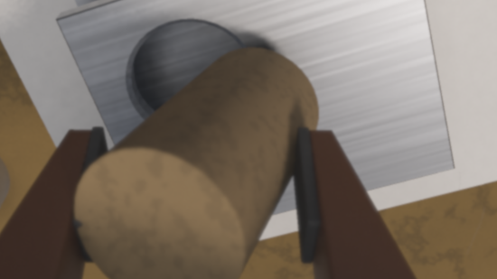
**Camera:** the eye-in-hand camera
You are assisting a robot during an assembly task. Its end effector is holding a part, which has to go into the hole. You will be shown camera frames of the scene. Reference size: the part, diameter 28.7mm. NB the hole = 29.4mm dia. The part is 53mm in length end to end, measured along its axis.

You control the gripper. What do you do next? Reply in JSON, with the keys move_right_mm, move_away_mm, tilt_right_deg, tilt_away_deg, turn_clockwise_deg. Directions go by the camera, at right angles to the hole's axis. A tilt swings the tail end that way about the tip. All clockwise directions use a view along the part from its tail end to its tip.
{"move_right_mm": -15.4, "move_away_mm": -1.9, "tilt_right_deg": 20, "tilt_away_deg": 4, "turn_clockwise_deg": 0}
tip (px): x=256, y=108
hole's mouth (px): x=191, y=81
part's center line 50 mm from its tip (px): x=163, y=223
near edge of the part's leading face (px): x=260, y=48
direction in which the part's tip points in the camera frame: [0.34, -0.37, 0.86]
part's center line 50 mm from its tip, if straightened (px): x=271, y=252
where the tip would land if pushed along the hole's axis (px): x=254, y=89
